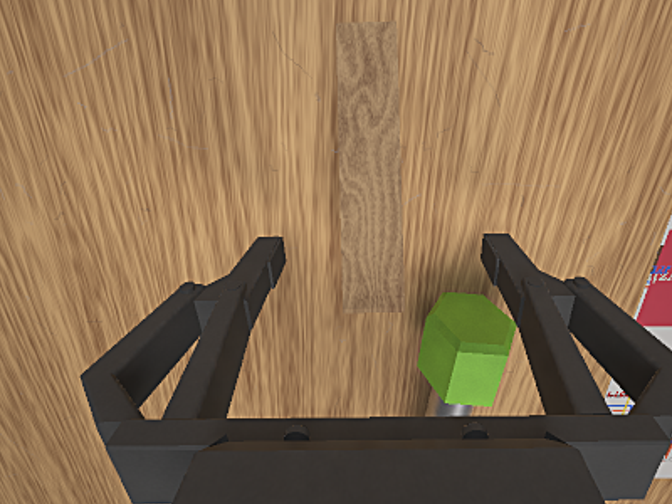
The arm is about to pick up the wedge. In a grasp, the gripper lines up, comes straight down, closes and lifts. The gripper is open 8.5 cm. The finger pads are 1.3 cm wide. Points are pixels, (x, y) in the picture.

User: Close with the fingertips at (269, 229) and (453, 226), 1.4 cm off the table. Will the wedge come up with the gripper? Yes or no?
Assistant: Yes
